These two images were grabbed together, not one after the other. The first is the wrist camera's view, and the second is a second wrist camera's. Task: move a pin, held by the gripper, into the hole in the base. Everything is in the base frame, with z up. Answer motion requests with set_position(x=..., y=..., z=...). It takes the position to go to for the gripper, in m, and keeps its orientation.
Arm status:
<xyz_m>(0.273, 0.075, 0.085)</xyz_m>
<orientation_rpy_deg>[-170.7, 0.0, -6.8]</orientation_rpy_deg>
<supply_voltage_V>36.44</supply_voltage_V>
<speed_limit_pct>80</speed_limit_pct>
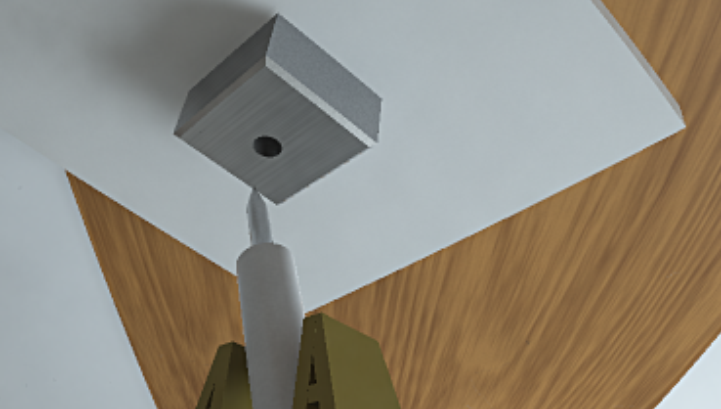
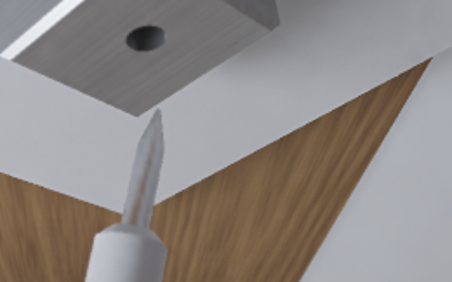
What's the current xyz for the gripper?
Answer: (0.273, 0.075, 0.085)
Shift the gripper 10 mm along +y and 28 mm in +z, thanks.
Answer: set_position(x=0.273, y=0.085, z=0.113)
